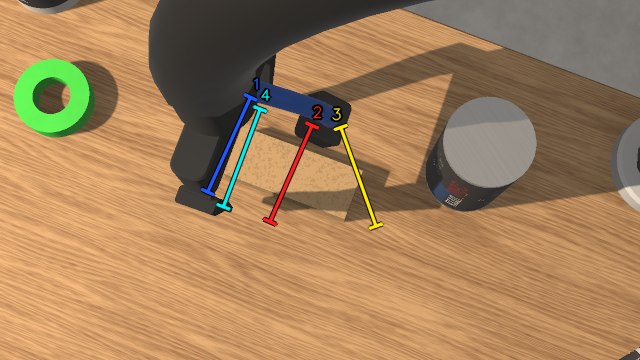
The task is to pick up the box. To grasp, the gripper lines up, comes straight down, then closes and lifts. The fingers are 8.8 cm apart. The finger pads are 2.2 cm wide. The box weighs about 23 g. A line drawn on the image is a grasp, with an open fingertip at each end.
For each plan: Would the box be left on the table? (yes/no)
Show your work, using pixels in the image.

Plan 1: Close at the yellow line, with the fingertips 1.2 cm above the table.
Open fingertips: (340, 127) and (375, 226)
Way in: clear.
The fingers overlap it by 0.8 cm from their tips.
They meet a corner or a slope.
That's too steep for friction to hold.
Answer: yes
